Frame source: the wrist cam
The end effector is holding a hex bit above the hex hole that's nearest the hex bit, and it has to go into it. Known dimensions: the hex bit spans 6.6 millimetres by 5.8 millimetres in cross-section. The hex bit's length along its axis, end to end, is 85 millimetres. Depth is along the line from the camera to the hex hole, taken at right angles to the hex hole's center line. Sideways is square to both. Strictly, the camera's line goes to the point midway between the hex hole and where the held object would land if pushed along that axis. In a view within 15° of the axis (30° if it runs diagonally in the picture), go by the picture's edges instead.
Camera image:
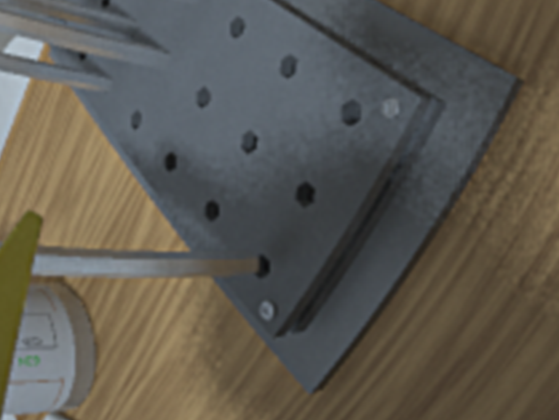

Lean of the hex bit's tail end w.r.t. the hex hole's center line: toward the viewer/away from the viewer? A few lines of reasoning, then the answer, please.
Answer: Leading end at (252, 262)
50 mm back along its center line: (64, 261)
If it were straight, that would be at (79, 267)
The difference has a component of 17.1 px away from the viewer
At about 2.38 px/mm, that's 17.1 / 2.38 = 7.2 mm
Its tail end leans asin(7.2 / 50) = 8° that way, so its leading end points toward the viewer
Final answer: Away
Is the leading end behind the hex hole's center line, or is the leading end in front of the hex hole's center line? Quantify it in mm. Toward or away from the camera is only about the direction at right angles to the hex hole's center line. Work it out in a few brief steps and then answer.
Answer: Leading end at (252, 262), hex hole at (261, 266)
Gap along the axis ≈ 5.8 mm
Pushed straight in, it lands at (268, 261)
Its miss has a component of 7.3 px toward the viewer
Scale that way ≈ 2.8 px/mm
Offset = 7.3 / 2.8 = 2.6 mm
Final answer: 2.6 mm in front
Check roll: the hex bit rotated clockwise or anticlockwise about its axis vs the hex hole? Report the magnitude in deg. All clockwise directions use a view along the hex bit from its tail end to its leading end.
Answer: Unclear from this view: probably between 24° clockwise and 11° anticlockwise. I'd look again from closer, or from another side.
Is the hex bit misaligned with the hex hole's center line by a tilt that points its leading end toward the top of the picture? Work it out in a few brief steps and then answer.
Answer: Leading end at (252, 262)
50 mm back along its center line: (64, 261)
If it were straight, that would be at (79, 267)
The difference has a component of 6.4 px toward the top of the picture
At about 4.57 px/mm, that's 6.4 / 4.57 = 1.4 mm
Its tail end leans asin(1.4 / 50) = 2° that way, so its leading end points toward the bottom of the picture
Final answer: No
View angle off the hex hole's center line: 44°
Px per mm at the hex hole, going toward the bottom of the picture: 3.7
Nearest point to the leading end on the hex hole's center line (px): (245, 267)
